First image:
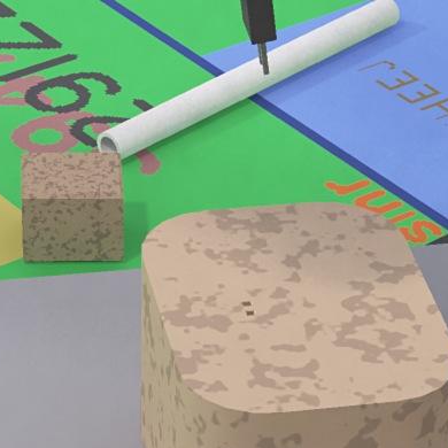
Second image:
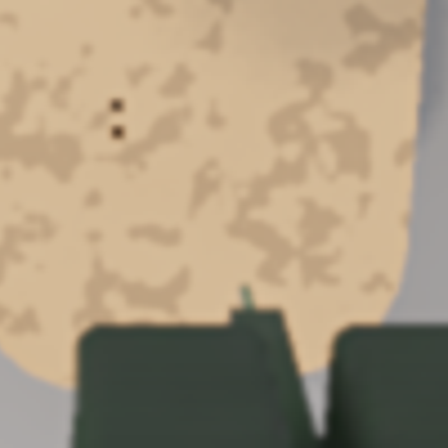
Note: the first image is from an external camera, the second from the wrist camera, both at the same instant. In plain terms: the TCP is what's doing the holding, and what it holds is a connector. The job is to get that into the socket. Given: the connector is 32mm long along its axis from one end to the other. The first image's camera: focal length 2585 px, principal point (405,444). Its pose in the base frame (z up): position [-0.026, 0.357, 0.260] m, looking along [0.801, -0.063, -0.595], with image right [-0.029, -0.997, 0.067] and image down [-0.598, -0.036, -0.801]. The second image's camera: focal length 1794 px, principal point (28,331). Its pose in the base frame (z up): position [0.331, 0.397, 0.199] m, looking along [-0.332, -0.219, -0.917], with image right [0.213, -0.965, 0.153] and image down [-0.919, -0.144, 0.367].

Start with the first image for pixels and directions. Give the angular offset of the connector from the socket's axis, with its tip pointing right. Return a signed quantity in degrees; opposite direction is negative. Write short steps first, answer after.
Tip at (264,67)
10 mm back along its center line: (257,8)
If it were straight, that would be at (266,3)
The difference has a component of 9.3 px left
At about 7.32 px/mm, that's 9.3 / 7.32 = 1.3 mm
Its back end leans asin(1.3 / 10) = 7° that way, so its tip points right
Answer: +7

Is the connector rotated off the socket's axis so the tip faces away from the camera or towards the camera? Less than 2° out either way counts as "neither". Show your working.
If it were straight, the connector would be seen about 62° from end-on
It's seen about 54° from end-on
Its back end leans 62 - 54 = 8° towards the camera, so its tip points away from the camera
Answer: Away

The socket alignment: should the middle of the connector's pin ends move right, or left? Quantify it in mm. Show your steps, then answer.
Tip at (264,67), socket at (248,307)
Gap along the axis ≈ 41.6 mm
Pushed straight in, it lands at (254,315)
Its miss has a component of 6.1 px right
Scale that way ≈ 6.71 px/mm
Offset = 6.1 / 6.71 = 0.9 mm
Answer: Left, 0.9 mm

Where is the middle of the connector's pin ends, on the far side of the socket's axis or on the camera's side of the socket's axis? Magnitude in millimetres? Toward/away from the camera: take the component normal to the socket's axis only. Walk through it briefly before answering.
The first image: tip at (264,67), socket at (248,307)
The second image: tip at (243,304), socket at (118,118)
Let g be the gap along the axis, d the offset away from the first image's camera, and s the offset to the right in the first image
s ≈ 0.9 mm
In the first image it looks 33.4 mm out along the axis: 0.83 g + 0.56 d = 33.4
In the second image it looks 15.5 mm out along the axis: 0.33 g - 0.61 d + 0.72 s = 15.5
Solving: g = 41.5 mm, d = -1.9 mm
Answer: Camera's side, 1.9 mm
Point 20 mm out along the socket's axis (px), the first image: (253,193)
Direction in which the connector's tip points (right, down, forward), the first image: [0.06, 0.72, 0.70]
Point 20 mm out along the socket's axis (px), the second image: (168,183)
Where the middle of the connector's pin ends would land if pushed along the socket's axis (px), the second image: (122,142)
